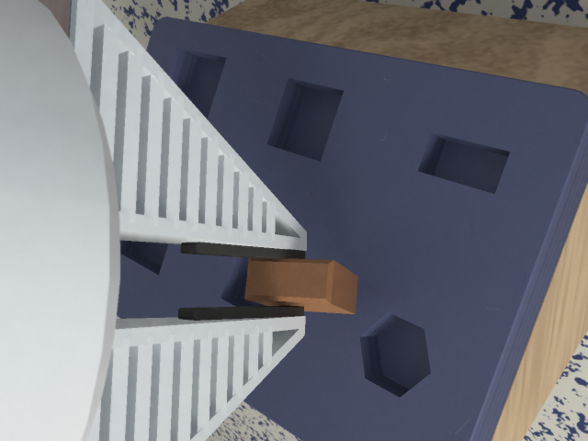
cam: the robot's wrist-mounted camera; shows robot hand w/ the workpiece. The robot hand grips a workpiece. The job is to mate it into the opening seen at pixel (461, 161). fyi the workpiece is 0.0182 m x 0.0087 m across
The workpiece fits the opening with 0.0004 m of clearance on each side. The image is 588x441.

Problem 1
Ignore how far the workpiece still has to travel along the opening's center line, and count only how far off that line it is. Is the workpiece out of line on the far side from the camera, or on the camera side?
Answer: On the far side from the camera, 24 mm.
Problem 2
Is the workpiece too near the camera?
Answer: No
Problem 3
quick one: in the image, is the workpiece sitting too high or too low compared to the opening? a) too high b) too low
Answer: b
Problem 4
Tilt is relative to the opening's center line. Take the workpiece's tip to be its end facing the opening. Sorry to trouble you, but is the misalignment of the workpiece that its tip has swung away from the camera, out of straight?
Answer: Yes
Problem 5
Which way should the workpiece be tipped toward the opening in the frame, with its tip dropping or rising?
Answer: rising
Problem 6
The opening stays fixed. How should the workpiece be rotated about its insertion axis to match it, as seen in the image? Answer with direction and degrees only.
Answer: clockwise 20 degrees
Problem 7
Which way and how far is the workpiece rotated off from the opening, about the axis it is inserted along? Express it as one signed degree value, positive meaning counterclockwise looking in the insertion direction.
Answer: +20°
